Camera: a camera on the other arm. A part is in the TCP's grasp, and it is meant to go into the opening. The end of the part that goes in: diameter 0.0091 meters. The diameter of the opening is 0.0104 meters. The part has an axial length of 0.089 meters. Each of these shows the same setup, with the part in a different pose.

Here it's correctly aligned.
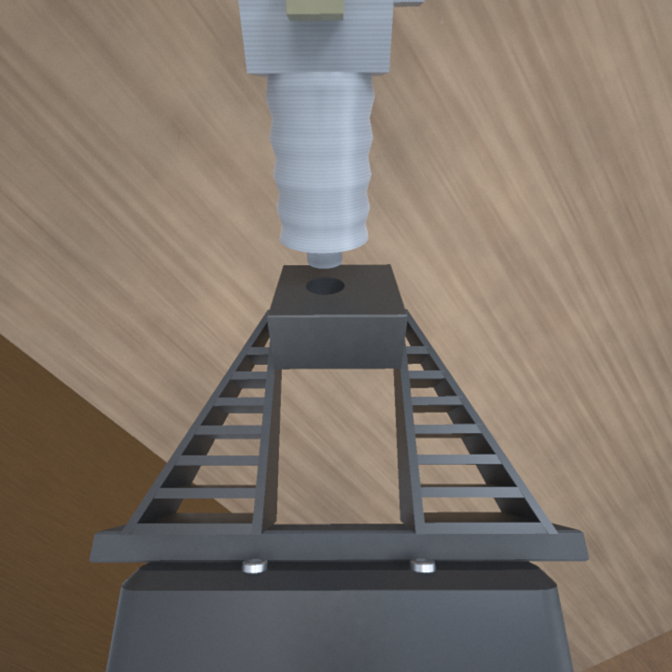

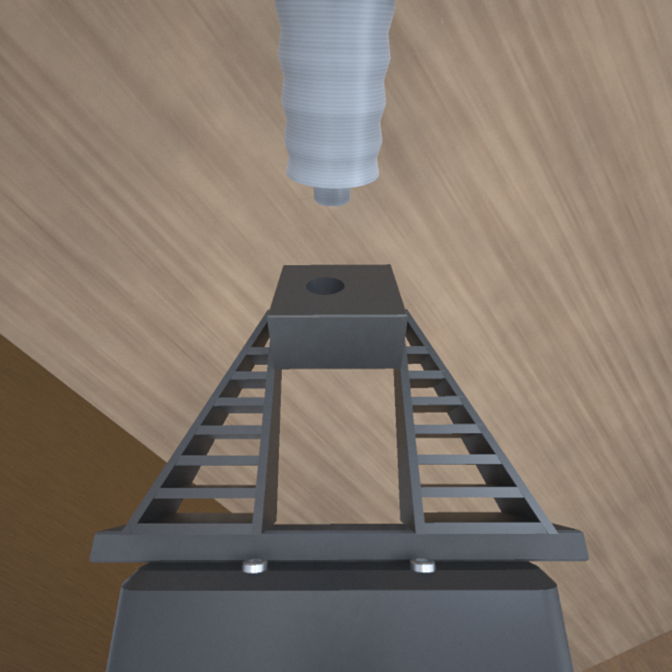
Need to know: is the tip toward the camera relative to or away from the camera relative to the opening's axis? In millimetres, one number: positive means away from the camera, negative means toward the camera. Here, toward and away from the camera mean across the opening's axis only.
5.5

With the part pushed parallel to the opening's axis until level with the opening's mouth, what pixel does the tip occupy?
(333, 276)

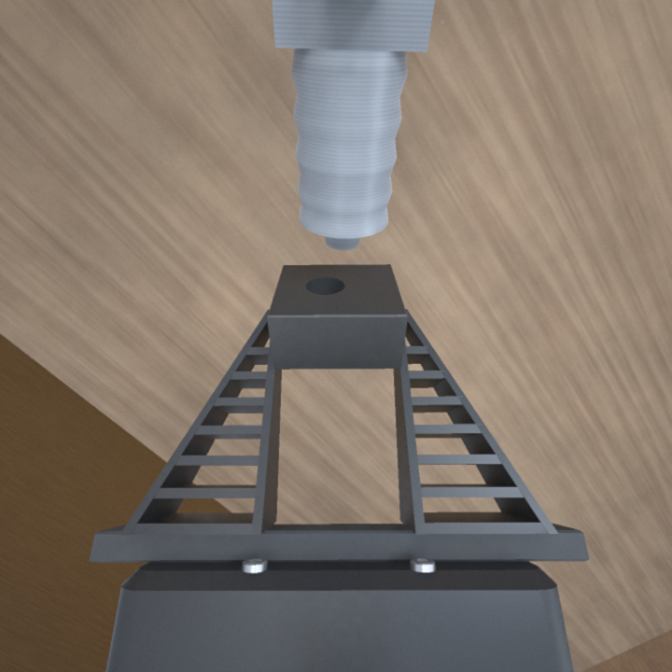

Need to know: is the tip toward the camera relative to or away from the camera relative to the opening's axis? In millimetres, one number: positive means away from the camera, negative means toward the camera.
2.3

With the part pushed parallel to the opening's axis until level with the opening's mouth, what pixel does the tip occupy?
(342, 281)

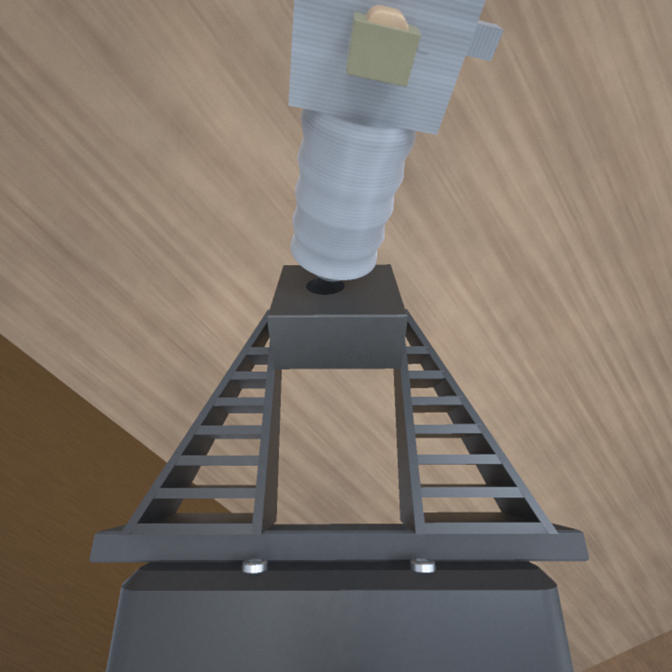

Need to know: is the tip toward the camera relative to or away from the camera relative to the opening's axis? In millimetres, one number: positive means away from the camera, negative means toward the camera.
0.6

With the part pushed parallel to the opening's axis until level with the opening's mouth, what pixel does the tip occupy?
(330, 284)

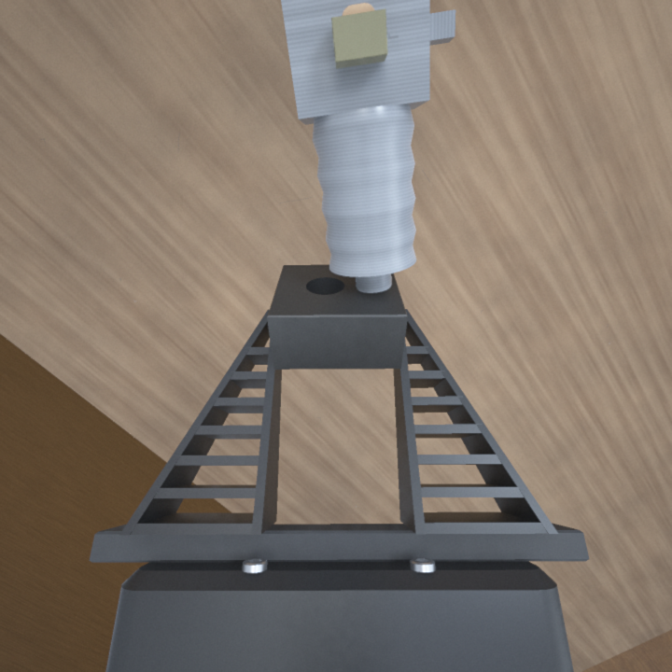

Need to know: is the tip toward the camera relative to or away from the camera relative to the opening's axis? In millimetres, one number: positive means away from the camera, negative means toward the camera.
-2.0

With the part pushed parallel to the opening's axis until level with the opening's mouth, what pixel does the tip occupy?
(373, 289)

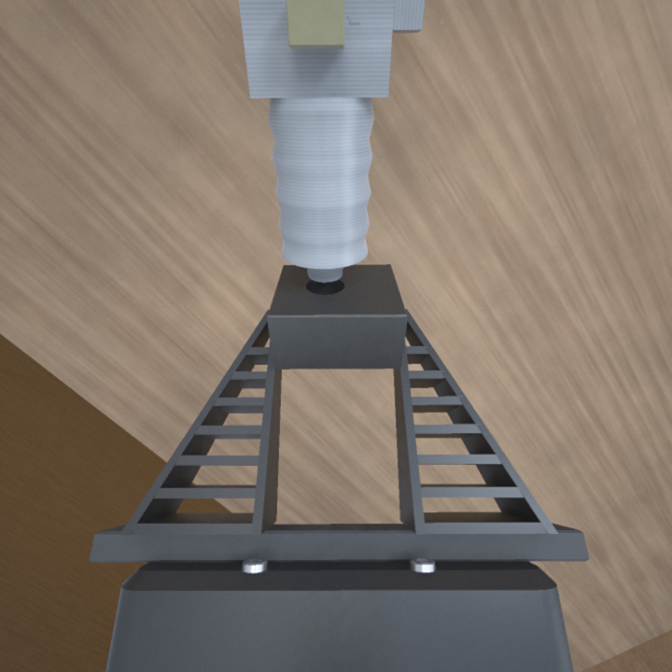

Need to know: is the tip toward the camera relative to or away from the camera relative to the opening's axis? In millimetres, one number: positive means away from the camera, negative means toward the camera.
-0.1

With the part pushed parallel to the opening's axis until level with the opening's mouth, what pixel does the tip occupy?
(325, 285)

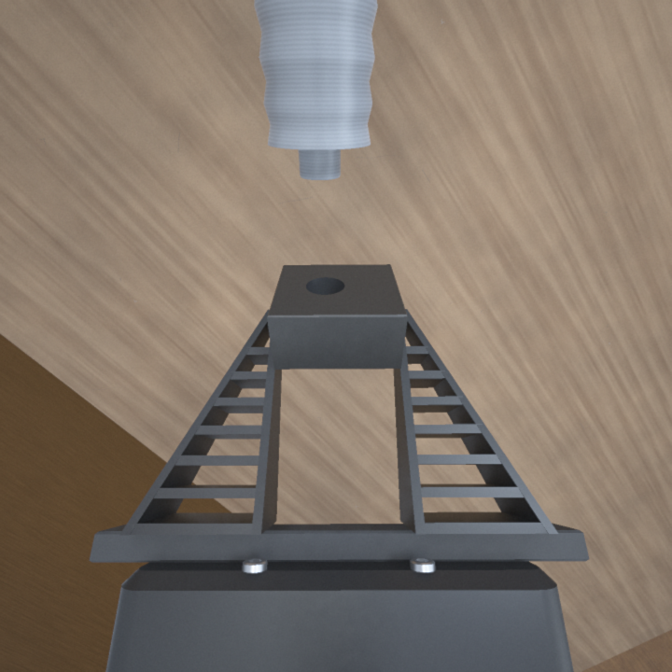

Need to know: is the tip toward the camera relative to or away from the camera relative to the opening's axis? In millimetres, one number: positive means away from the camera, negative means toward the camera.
-0.2

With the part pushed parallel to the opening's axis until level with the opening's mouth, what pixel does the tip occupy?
(323, 286)

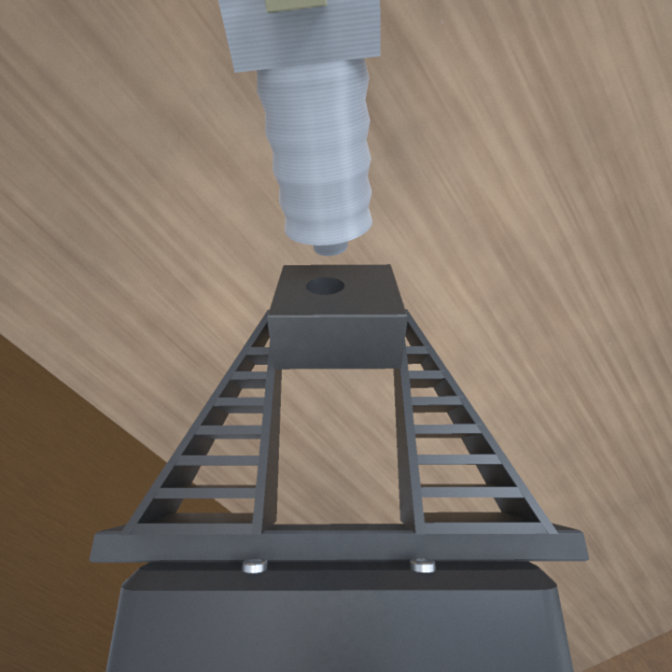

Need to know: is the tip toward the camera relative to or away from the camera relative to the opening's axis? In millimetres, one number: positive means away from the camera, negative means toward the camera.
3.1

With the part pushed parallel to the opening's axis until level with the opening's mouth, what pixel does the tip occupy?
(331, 280)
